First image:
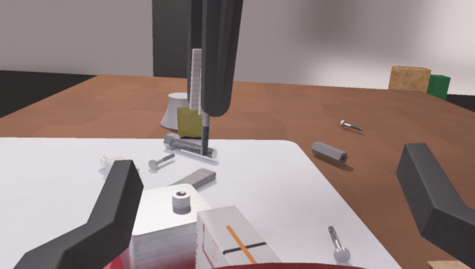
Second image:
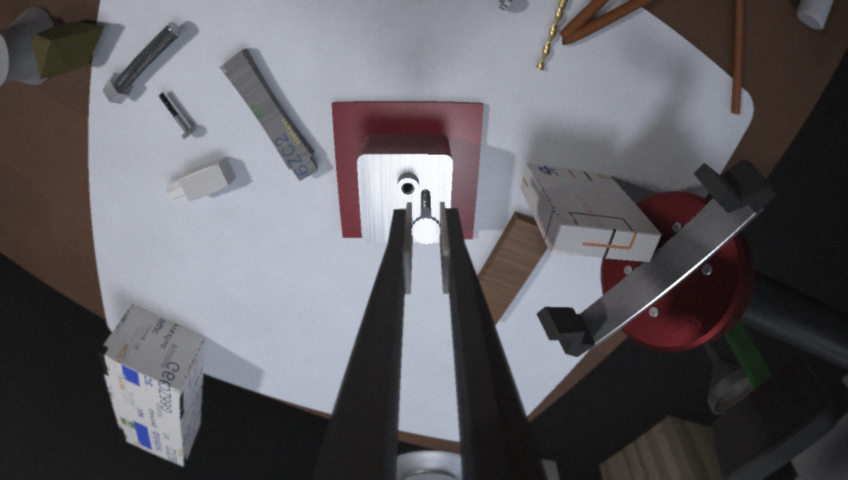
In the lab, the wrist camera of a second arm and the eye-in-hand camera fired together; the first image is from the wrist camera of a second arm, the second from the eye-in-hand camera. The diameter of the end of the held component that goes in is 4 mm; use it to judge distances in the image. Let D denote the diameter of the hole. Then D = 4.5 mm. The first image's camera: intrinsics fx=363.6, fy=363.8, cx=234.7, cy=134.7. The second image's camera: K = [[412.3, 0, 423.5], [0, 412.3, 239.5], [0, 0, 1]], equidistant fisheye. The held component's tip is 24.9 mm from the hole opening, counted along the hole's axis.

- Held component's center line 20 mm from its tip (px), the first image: (206, 119)
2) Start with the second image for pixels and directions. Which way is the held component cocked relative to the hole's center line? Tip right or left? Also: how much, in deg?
0°
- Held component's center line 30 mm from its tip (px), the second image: (426, 230)
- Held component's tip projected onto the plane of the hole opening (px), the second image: (425, 168)
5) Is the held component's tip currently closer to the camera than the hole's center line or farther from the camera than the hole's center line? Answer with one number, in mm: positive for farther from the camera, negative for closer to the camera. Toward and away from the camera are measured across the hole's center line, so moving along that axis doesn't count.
-10.1
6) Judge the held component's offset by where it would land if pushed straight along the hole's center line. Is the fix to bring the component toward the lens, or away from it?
Away from the lens, 10.1 mm.
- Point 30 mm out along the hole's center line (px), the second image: (405, 221)
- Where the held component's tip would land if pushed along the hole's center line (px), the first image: (202, 196)
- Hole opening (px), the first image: (181, 193)
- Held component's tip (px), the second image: (425, 193)
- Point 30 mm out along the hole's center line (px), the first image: (181, 143)
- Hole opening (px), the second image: (407, 188)
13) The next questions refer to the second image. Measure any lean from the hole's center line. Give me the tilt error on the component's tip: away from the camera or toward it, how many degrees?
Away from the camera, 2°
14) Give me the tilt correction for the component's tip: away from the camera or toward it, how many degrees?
Toward the camera, 2°
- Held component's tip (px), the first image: (204, 155)
